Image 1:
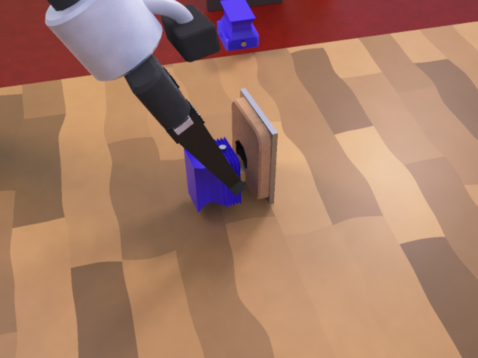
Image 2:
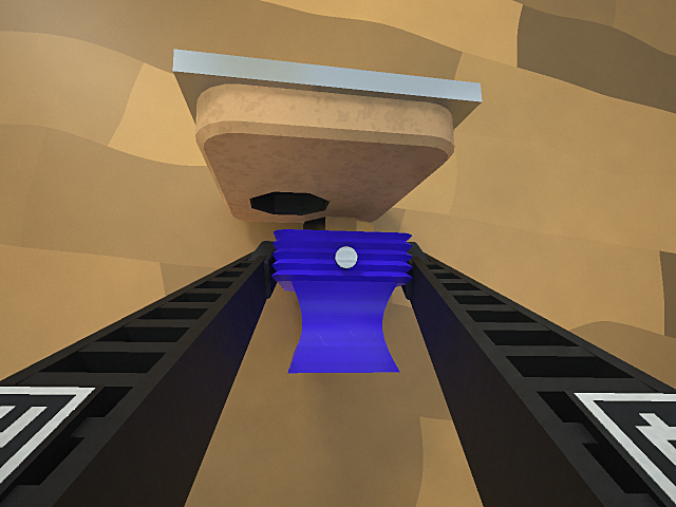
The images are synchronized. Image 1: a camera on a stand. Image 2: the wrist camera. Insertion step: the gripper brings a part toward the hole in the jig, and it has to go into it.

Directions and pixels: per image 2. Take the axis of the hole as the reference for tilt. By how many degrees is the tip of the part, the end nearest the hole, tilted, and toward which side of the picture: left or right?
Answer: 2° to the right
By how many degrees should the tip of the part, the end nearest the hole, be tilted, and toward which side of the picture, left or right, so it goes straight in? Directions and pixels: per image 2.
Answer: 2° to the left
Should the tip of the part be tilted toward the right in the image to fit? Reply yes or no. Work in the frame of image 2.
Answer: no
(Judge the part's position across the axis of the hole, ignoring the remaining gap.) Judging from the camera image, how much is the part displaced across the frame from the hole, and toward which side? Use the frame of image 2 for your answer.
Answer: 19 mm toward the right
